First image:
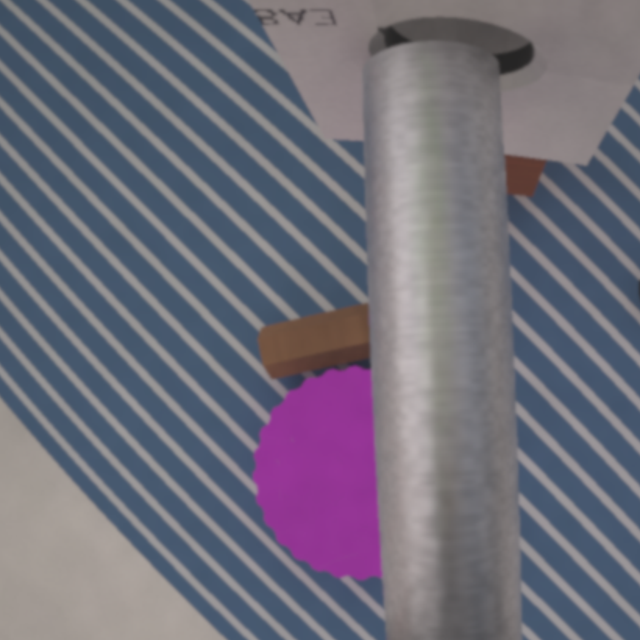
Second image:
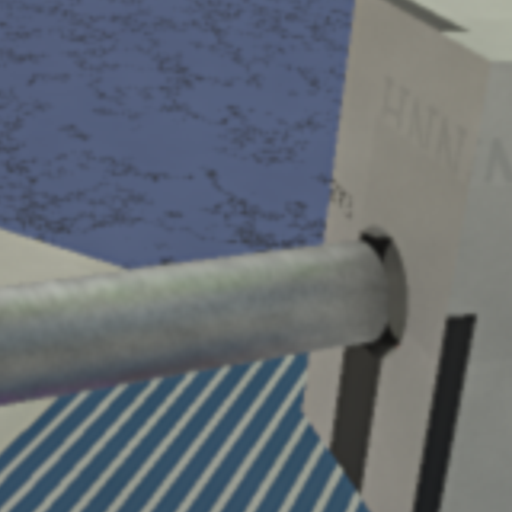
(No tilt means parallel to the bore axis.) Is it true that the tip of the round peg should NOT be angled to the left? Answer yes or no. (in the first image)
yes
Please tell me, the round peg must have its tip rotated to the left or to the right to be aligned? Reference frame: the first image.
To the right.
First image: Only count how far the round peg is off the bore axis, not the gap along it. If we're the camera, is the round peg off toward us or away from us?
away from us
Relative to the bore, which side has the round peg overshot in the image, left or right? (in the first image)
Left
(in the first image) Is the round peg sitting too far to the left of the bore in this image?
Yes
